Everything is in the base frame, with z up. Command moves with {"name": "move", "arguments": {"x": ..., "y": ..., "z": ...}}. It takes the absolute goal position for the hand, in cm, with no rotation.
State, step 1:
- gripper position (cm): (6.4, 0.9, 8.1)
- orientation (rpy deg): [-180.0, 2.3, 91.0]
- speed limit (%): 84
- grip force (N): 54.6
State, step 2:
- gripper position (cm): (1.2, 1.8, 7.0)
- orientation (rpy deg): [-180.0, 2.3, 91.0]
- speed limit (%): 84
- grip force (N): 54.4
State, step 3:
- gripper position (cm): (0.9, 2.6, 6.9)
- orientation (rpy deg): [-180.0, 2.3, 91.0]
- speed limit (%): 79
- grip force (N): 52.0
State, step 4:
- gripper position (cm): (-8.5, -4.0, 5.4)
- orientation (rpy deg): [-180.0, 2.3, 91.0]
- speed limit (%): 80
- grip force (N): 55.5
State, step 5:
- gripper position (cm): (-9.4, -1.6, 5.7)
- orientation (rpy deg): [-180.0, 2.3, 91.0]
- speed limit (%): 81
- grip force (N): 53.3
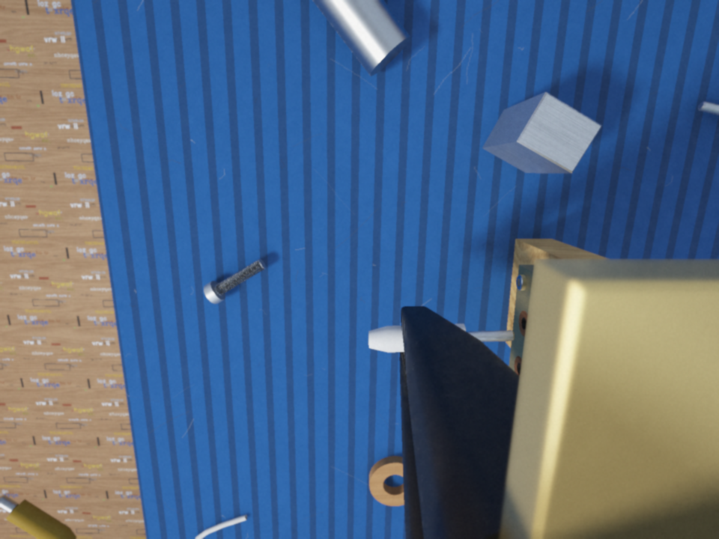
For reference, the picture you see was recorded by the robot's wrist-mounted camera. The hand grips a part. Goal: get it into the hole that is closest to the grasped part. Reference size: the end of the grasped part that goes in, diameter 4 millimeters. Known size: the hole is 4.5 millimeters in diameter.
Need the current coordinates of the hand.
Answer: (-9.4, -1.6, 5.7)
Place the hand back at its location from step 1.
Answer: {"name": "move", "arguments": {"x": 6.4, "y": 0.9, "z": 8.1}}
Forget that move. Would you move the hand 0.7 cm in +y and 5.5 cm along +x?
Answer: {"name": "move", "arguments": {"x": -3.9, "y": -0.9, "z": 5.7}}
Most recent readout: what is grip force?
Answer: 53.3 N
